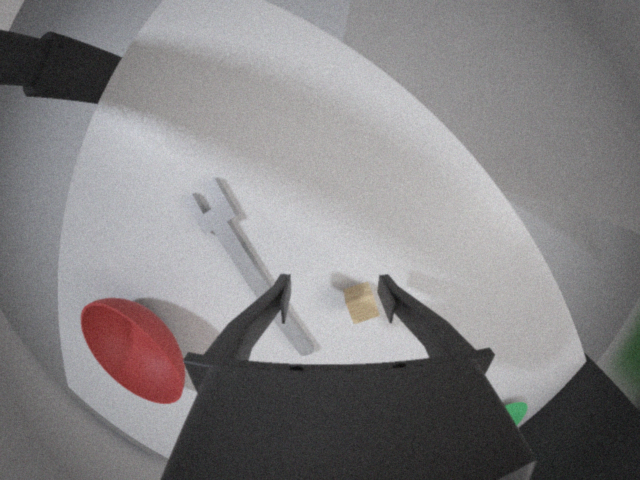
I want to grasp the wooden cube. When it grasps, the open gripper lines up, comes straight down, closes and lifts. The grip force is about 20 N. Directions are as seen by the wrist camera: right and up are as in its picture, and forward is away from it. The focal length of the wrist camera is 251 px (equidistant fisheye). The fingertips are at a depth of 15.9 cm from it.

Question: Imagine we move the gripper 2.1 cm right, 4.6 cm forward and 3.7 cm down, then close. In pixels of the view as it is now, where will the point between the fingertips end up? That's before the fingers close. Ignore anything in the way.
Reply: [355, 316]

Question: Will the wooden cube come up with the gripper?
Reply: No

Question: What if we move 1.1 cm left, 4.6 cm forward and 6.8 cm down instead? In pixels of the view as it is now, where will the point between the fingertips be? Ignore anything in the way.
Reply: [318, 350]

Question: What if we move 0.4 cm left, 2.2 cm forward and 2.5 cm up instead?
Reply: [327, 244]
